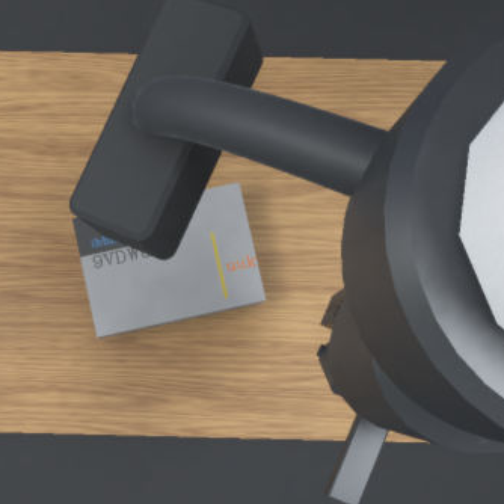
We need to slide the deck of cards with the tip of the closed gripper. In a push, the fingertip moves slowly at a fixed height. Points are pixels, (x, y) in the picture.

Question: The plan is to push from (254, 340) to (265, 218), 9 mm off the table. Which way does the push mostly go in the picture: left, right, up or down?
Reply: up

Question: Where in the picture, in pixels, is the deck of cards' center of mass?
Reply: (169, 261)

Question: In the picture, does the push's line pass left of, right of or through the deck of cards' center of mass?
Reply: Right of it

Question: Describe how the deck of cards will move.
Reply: It slides, and turns counterclockwise by about 40° (seen from above).
